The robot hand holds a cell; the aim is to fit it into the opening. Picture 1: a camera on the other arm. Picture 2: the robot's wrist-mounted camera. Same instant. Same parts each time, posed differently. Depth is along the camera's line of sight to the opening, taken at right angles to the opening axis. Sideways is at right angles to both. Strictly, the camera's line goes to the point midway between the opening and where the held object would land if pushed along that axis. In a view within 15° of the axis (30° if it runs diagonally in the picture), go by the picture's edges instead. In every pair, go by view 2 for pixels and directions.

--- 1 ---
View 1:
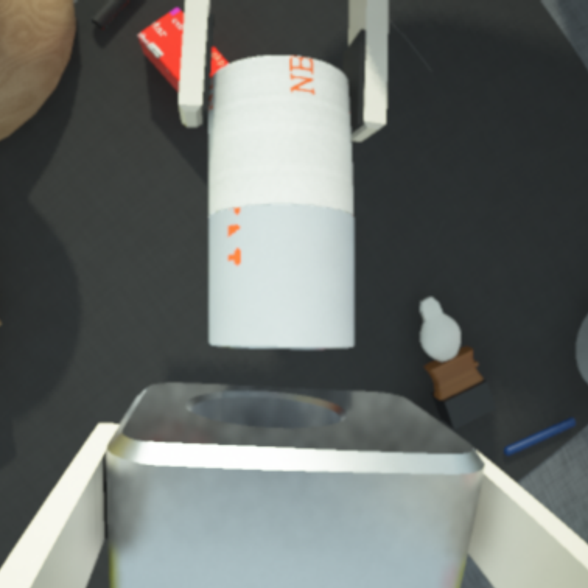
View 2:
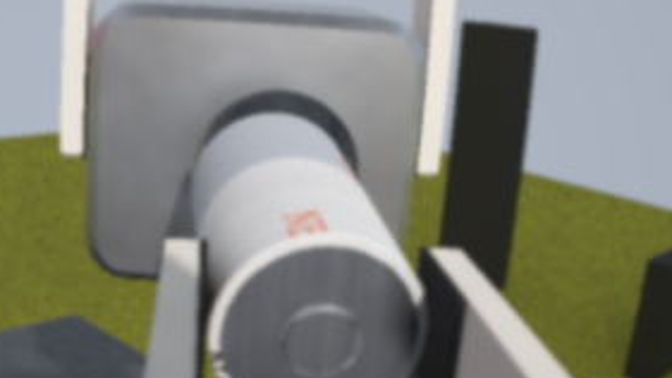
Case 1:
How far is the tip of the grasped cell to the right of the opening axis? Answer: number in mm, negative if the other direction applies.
-1.9

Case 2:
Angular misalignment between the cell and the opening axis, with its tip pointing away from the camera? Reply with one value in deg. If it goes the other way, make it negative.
-5
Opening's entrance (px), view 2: (276, 172)
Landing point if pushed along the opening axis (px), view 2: (264, 171)
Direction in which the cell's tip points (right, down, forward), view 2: [-0.04, -0.37, 0.93]

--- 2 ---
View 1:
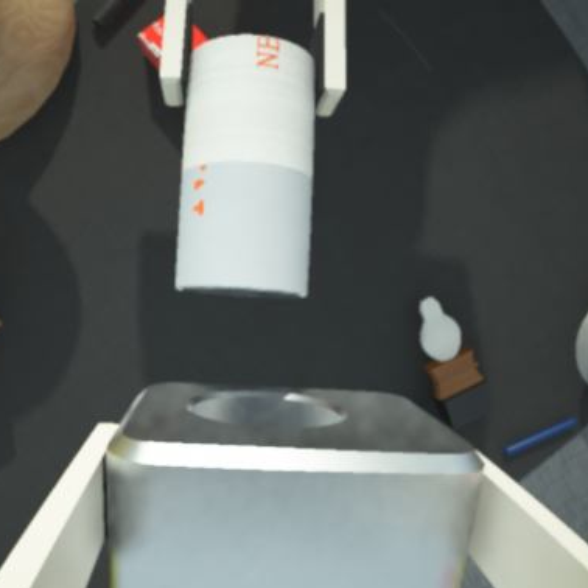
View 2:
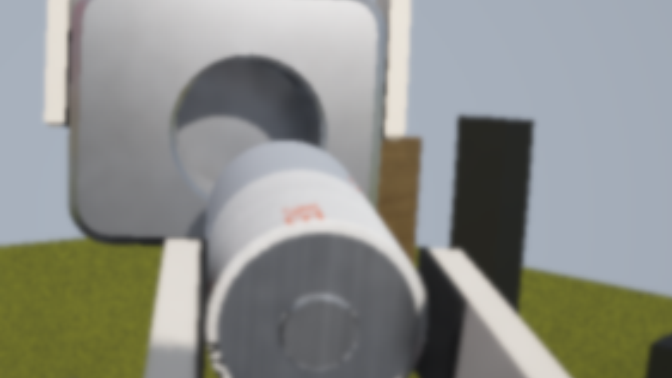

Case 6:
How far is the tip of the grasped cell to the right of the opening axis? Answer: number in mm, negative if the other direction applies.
4.8

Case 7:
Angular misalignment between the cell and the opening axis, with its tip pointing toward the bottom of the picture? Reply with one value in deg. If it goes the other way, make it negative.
-5
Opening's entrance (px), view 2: (248, 134)
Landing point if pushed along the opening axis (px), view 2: (273, 198)
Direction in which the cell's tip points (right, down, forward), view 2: [0.02, -0.26, 0.97]

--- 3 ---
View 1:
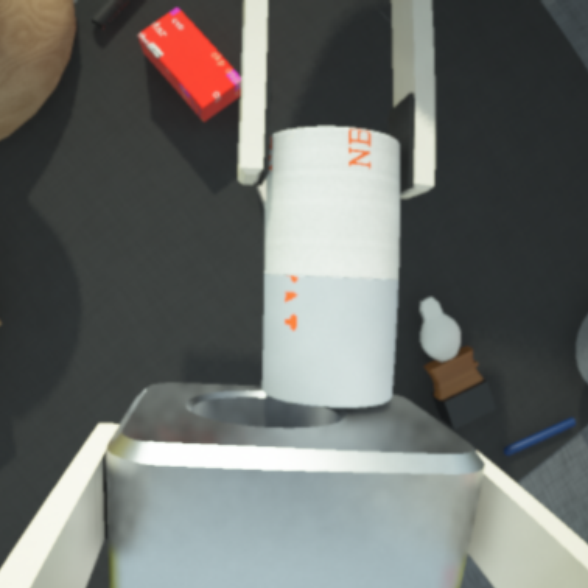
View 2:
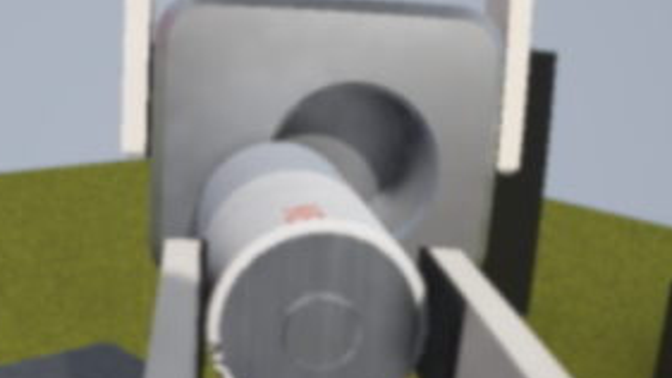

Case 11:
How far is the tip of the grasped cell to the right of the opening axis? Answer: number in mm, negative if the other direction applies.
-15.3
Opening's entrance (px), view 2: (353, 169)
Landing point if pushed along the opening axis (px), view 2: (274, 216)
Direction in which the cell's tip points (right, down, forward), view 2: [-0.02, -0.25, 0.97]

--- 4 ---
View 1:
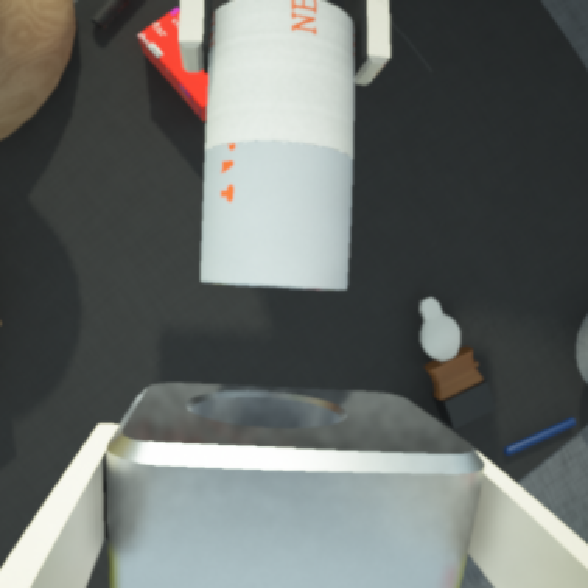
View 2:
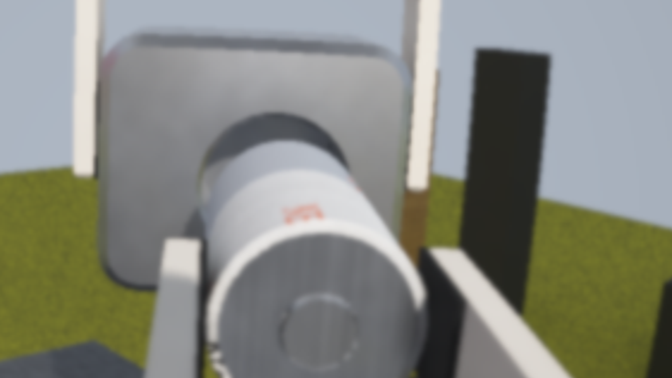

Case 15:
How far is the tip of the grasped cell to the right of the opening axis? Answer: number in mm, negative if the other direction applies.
0.0

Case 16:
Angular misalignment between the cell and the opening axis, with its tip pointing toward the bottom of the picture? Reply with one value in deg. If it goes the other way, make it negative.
0
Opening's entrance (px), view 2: (274, 189)
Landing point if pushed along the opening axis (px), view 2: (274, 186)
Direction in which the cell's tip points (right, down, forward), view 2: [0.02, -0.26, 0.97]

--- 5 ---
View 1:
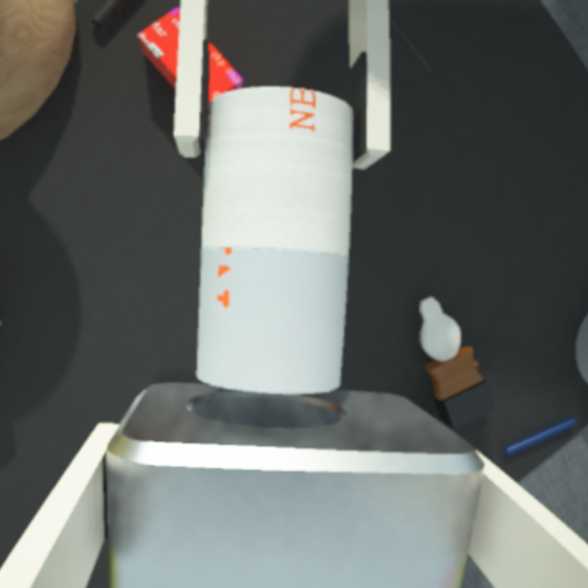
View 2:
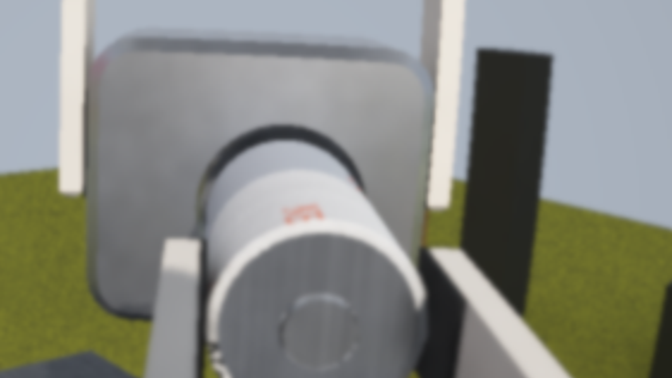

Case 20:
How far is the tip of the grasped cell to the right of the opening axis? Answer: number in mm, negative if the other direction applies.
0.0

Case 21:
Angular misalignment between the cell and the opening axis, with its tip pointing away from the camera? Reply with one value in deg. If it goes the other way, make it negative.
0
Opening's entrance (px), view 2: (281, 209)
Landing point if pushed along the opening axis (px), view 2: (281, 209)
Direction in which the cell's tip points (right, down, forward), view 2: [0.02, -0.26, 0.97]
